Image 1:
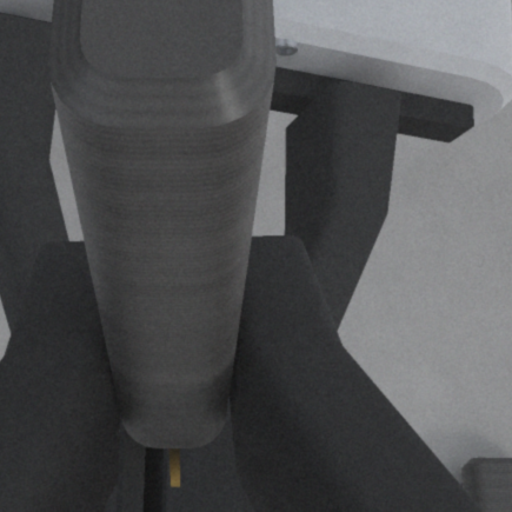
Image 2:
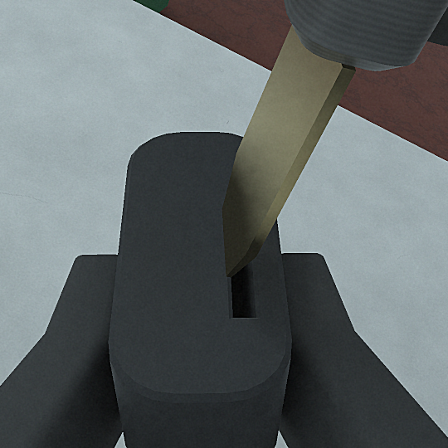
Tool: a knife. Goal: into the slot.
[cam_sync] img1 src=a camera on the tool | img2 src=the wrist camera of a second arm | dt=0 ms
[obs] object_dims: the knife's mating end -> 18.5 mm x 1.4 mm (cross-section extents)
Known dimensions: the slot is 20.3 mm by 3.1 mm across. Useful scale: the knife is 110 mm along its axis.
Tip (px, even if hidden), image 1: (176, 438)
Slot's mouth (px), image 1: (155, 449)
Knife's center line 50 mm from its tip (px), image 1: (173, 326)
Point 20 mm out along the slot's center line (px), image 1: (190, 419)
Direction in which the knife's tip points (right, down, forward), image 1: [0.00, 0.49, 0.87]
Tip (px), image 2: (226, 241)
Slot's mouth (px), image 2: (241, 257)
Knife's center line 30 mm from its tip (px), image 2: (314, 56)
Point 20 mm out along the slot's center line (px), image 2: (247, 147)
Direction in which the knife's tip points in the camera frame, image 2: [-0.29, 0.67, 0.68]
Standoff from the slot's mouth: 4 mm
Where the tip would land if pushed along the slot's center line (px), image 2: (225, 263)
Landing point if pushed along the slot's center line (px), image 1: (168, 444)
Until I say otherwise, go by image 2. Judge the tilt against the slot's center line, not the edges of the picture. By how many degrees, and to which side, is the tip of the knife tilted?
17° to the left
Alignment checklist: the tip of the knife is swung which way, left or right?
left
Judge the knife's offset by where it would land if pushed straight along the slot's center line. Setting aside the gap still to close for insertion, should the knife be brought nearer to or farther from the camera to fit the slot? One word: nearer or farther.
farther
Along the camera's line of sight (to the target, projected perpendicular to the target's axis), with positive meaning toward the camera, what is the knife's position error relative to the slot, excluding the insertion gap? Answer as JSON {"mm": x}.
{"mm": 1}
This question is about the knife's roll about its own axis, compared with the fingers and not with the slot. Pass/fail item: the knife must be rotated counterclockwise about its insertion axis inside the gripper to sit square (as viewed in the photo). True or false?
True
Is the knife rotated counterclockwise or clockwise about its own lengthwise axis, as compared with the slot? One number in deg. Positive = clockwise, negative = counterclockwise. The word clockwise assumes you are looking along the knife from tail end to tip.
-1
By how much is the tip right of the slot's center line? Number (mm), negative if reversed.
-2
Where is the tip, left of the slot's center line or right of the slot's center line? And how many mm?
Left, 2 mm
